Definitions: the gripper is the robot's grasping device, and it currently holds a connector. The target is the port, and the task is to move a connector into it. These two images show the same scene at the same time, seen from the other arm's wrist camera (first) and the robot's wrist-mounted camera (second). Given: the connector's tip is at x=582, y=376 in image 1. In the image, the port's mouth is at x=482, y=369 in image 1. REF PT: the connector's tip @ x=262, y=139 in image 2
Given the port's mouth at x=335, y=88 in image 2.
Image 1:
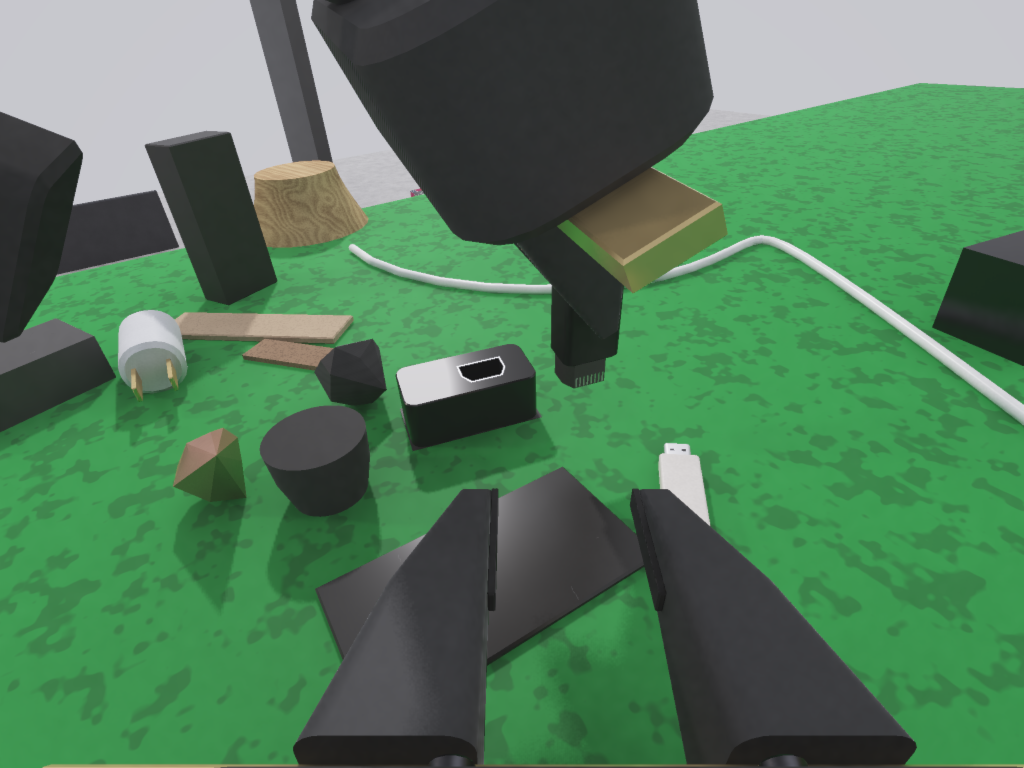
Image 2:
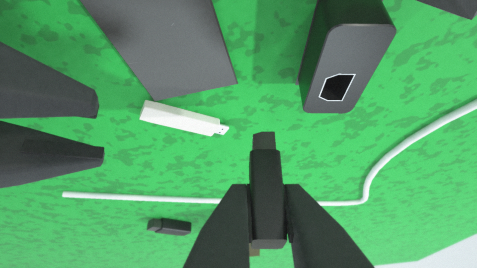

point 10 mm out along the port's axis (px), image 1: x=480, y=346
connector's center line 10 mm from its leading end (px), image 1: x=583, y=350
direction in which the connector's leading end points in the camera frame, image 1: [0.03, 0.79, 0.61]
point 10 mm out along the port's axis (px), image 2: x=340, y=106
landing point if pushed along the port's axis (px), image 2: x=261, y=123
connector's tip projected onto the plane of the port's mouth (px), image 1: x=581, y=400

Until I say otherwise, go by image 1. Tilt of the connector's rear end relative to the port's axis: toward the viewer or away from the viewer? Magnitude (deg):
away, 0.1 degrees

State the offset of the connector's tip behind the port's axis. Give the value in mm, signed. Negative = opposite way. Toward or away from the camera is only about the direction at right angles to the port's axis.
-18.2

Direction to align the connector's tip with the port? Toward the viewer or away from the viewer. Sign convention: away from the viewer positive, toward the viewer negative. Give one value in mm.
18.2

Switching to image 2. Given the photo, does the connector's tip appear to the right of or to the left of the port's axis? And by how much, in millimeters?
left, 34.0 mm

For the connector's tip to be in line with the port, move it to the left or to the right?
right
